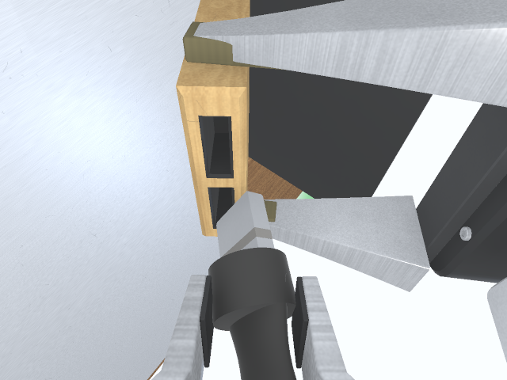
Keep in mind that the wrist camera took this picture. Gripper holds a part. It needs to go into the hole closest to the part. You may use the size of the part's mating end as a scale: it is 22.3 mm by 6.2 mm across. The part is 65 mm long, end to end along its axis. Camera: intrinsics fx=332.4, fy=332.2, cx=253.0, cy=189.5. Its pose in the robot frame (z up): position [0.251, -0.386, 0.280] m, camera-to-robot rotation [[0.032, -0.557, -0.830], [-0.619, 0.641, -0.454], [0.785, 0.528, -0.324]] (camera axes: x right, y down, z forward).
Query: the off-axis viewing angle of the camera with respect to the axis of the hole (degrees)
53
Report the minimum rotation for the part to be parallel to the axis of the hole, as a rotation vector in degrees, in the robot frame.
[-10, 4, -3]
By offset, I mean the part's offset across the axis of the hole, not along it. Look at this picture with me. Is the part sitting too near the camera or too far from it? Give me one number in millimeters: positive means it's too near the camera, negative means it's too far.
+3 mm
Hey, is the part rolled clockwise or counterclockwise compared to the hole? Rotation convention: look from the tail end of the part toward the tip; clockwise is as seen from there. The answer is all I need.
Clockwise
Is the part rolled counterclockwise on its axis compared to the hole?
No
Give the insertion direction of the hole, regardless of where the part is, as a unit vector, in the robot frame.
[-0.12, -0.79, -0.61]
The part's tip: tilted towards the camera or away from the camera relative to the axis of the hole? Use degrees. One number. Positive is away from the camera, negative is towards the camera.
-5
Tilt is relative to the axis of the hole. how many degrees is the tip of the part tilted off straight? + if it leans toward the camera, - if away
+5°
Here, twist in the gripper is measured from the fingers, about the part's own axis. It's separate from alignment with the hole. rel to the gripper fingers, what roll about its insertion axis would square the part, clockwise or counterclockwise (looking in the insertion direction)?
counterclockwise
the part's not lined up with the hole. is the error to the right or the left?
to the right
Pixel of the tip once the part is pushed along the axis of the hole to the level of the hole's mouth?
(238, 204)
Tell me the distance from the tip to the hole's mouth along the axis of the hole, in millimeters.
2
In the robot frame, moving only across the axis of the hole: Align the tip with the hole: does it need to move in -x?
Yes
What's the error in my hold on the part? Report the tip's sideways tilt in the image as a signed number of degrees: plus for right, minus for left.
-10°
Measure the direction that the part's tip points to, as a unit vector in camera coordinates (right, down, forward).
[-0.17, -0.80, 0.57]
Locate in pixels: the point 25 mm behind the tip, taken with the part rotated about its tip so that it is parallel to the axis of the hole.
(235, 272)
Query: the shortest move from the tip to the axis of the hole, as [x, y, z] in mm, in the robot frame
[-3.1, 3.8, -4.3]
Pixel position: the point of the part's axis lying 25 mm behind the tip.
(249, 274)
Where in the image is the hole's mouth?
(222, 209)
